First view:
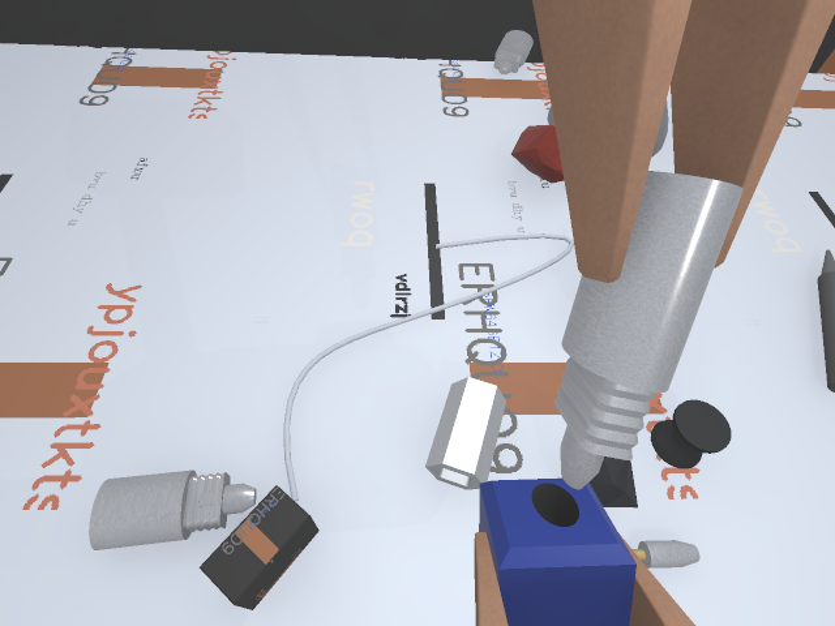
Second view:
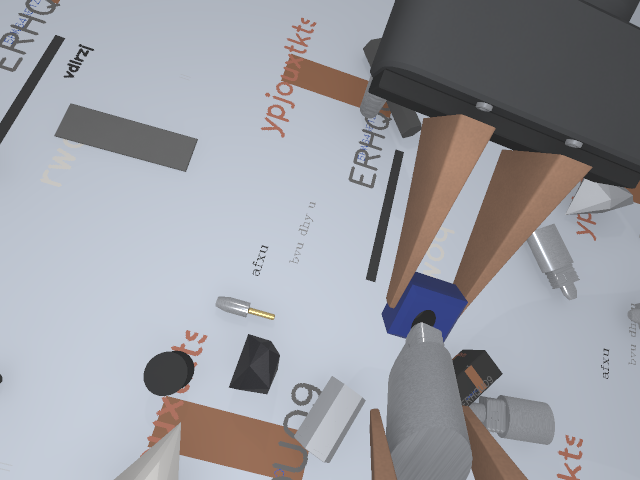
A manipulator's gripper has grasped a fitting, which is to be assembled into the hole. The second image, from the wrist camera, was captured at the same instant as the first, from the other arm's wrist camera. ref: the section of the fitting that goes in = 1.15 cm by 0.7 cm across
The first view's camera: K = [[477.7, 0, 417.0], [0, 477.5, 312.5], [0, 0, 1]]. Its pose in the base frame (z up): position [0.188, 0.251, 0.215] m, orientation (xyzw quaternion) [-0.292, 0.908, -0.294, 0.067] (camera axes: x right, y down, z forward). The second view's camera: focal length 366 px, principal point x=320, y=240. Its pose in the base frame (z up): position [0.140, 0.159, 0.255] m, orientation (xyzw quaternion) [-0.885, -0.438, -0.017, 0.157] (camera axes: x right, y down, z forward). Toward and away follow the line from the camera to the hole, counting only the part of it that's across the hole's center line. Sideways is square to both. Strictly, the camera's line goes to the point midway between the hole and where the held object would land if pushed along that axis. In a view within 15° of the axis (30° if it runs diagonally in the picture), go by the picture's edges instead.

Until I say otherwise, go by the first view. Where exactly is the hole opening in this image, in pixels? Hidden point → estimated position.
x=554, y=503
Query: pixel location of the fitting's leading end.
x=572, y=479
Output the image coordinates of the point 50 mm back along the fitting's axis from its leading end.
x=655, y=230
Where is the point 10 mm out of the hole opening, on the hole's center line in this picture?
x=557, y=459
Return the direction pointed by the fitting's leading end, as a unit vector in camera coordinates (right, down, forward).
[-0.20, 0.94, 0.26]
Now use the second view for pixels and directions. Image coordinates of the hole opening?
x=423, y=323
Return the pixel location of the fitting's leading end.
x=416, y=331
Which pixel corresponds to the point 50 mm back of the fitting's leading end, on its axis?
x=424, y=439
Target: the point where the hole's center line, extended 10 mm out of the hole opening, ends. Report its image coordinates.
x=430, y=340
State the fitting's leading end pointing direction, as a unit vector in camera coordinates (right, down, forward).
[0.20, -0.32, 0.93]
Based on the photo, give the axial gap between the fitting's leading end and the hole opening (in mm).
4.4 mm
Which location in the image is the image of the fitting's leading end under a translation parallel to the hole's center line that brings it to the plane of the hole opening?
x=413, y=324
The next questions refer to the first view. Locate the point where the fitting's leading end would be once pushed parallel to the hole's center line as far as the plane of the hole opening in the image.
x=570, y=498
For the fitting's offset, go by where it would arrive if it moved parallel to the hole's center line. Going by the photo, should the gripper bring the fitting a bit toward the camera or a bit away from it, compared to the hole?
A bit toward the camera, 2.6 mm.
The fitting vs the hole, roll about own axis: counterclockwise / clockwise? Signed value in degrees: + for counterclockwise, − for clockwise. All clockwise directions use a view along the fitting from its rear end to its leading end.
-1
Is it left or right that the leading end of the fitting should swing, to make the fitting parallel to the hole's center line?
Right
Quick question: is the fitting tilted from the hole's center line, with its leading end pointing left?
Yes
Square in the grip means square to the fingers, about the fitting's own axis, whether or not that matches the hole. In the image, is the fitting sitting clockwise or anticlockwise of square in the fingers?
clockwise
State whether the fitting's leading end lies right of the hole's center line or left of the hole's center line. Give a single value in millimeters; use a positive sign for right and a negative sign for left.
2.9
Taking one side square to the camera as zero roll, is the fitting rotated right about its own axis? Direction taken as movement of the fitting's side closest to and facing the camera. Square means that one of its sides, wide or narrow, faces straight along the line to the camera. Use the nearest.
Yes
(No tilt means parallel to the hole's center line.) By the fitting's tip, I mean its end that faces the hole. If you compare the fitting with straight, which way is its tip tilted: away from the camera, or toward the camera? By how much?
Toward the camera, 5 degrees
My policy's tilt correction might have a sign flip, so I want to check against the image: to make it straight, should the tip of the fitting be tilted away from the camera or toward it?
The tip should be tilted away from the camera.
